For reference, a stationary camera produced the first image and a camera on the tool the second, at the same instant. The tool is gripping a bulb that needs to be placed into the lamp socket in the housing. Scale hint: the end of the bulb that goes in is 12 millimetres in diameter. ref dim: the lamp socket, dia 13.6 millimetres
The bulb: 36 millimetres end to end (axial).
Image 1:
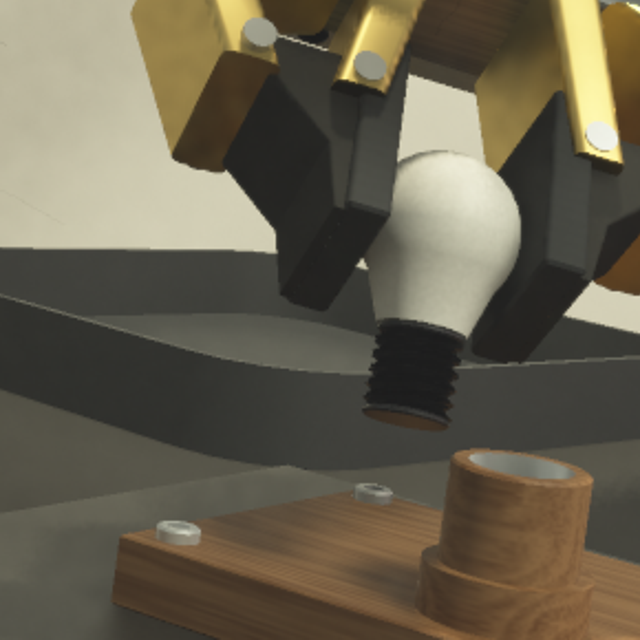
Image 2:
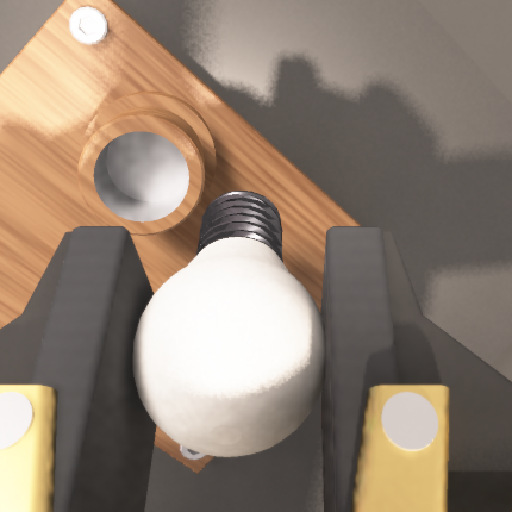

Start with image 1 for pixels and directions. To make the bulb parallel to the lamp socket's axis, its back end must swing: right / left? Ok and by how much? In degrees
2° left
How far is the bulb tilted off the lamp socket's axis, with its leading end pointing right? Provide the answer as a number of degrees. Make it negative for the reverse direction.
-2
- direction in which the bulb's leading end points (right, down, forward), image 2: [-0.04, -0.52, 0.85]
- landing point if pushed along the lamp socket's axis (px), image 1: (401, 442)
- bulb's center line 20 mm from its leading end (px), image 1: (432, 271)
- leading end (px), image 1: (404, 421)
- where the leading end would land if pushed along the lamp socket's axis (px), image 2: (241, 216)
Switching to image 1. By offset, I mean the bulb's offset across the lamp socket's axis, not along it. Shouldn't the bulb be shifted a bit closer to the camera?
Yes
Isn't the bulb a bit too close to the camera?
No
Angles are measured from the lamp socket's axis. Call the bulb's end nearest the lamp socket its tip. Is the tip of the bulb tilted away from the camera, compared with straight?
No
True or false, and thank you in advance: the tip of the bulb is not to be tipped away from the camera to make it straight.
False
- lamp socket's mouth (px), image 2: (142, 177)
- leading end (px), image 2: (242, 222)
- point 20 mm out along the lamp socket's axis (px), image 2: (125, 215)
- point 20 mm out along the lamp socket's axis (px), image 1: (544, 310)
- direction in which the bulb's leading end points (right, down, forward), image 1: [-0.19, 0.93, -0.30]
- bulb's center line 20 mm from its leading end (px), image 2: (235, 317)
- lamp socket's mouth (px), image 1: (522, 465)
